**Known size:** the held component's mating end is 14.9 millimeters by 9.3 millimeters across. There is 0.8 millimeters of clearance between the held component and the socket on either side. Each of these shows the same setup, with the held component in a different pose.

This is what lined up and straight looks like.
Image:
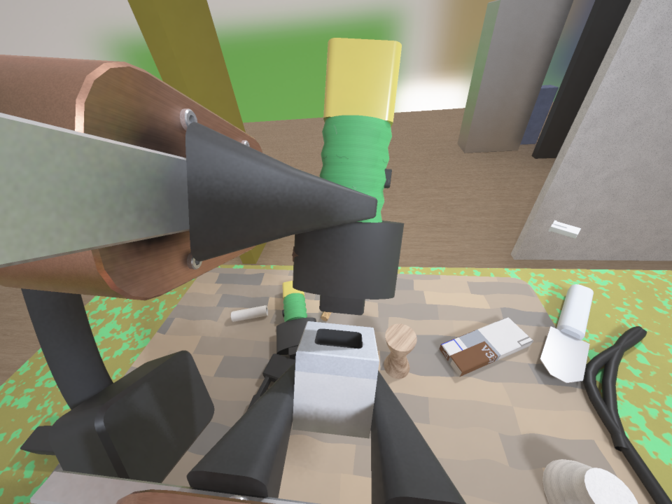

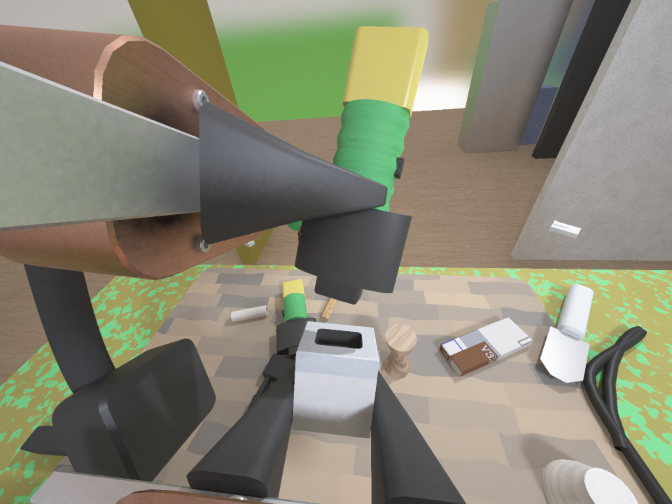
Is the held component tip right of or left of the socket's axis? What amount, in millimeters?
left, 1.7 mm

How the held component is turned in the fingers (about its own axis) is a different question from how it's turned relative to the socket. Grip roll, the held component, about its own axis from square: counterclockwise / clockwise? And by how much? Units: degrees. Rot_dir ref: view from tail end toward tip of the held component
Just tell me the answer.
clockwise, 14 deg

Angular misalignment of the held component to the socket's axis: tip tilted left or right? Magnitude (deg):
left, 7 deg

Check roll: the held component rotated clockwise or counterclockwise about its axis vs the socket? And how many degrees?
clockwise, 13 deg

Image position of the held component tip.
[337, 295]

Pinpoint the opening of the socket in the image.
[339, 338]

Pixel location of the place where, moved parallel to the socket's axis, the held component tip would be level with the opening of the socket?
[334, 337]

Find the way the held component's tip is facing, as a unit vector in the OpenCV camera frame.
[-0.19, 0.96, 0.19]

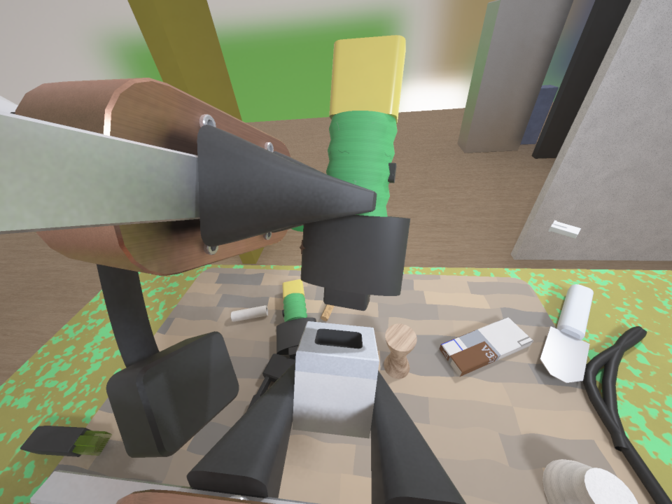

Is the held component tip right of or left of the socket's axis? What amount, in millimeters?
right, 1.6 mm

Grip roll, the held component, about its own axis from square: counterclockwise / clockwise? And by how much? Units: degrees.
0 deg

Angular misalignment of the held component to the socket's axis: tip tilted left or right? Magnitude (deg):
0 deg

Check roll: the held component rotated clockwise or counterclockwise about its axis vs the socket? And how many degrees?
clockwise, 12 deg

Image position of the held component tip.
[346, 302]

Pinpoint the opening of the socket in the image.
[339, 338]

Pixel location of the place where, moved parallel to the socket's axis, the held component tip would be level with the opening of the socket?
[343, 337]

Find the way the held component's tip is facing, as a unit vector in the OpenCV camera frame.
[-0.08, 0.98, 0.19]

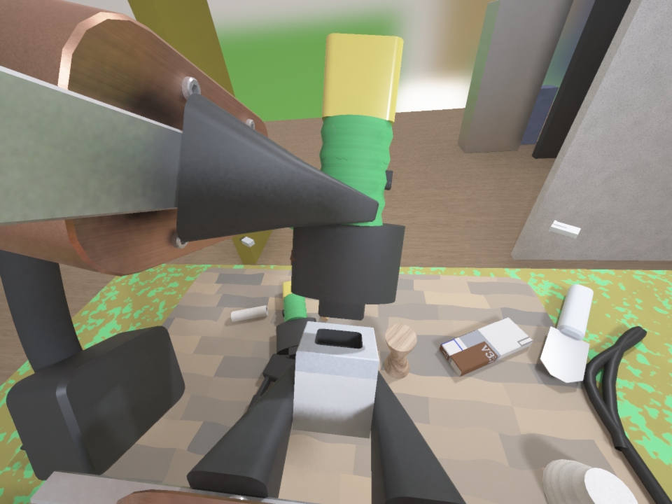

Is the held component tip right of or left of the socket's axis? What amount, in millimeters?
0.0 mm

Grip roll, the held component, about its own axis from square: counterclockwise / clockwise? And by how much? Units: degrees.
0 deg

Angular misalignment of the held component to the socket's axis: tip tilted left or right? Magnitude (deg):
0 deg

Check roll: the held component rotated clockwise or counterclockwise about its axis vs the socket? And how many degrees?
0 deg

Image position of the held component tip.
[341, 312]

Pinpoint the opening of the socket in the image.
[339, 338]

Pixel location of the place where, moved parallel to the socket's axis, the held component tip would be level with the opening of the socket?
[338, 341]

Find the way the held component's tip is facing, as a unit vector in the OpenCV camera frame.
[-0.07, 0.97, 0.22]

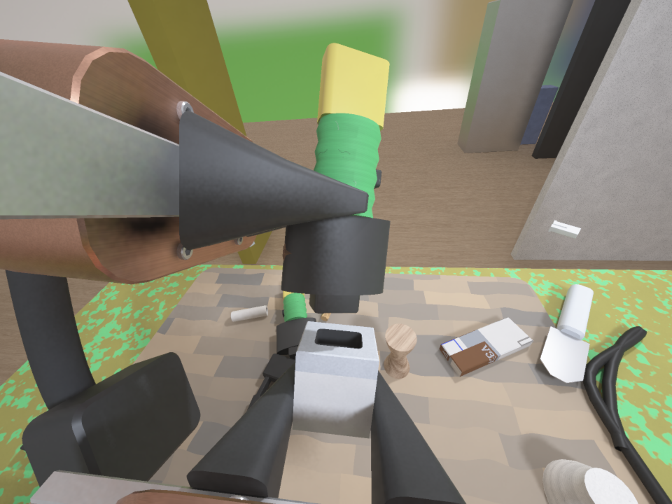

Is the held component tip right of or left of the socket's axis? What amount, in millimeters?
left, 2.8 mm

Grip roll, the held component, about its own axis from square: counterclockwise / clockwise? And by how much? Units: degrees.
counterclockwise, 20 deg

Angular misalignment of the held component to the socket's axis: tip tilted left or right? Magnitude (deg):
left, 1 deg

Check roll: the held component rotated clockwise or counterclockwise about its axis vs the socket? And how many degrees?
counterclockwise, 20 deg

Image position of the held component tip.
[333, 309]

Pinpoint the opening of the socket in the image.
[339, 338]

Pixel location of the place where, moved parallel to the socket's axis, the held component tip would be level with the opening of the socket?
[330, 343]

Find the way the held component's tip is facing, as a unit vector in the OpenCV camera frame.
[-0.09, 0.99, 0.07]
